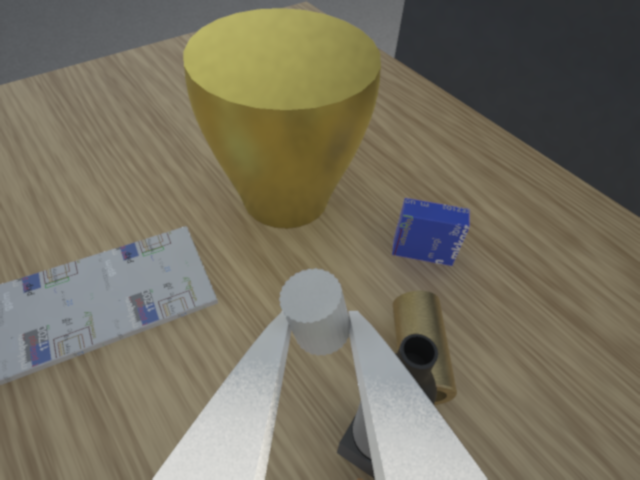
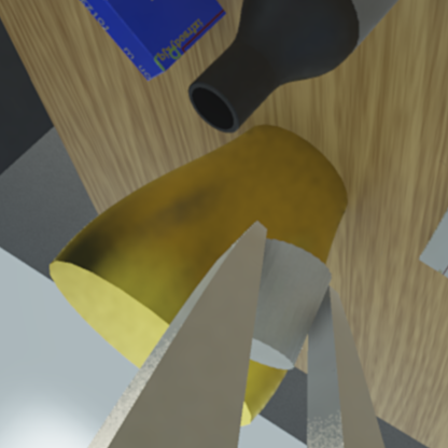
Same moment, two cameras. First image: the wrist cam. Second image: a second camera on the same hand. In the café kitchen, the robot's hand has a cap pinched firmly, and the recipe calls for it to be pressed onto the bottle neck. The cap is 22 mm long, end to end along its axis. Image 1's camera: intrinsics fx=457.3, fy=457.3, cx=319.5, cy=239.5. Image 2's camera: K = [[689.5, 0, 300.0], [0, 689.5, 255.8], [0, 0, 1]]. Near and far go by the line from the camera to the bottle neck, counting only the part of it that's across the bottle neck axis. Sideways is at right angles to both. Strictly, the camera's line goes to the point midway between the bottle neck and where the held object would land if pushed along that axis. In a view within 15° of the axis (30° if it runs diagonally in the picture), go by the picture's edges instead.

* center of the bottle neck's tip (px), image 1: (419, 350)
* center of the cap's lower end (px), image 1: (322, 329)
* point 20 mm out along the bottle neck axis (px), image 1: (431, 323)
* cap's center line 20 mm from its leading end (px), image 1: (311, 298)
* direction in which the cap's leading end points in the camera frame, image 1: [0.18, 0.62, 0.76]
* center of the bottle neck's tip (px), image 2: (212, 108)
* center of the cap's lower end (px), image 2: (292, 261)
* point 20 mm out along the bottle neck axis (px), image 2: (155, 168)
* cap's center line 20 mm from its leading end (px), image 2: (256, 339)
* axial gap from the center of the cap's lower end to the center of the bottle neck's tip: 13 mm
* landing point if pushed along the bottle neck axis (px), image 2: (322, 222)
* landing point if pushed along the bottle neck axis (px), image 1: (320, 346)
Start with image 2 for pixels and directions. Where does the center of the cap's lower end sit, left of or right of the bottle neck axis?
right
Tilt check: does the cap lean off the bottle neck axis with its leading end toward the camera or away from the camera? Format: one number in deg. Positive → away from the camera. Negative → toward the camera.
-2
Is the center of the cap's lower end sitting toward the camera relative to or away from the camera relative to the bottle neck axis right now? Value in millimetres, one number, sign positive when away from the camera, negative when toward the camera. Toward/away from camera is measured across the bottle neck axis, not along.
6
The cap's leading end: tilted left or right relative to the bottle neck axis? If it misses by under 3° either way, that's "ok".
left
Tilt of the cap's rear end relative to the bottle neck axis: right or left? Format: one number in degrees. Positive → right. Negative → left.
13
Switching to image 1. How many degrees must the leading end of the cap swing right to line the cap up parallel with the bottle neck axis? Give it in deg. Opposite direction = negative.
-12
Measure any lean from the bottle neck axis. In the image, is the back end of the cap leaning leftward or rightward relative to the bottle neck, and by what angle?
Leftward, 12°
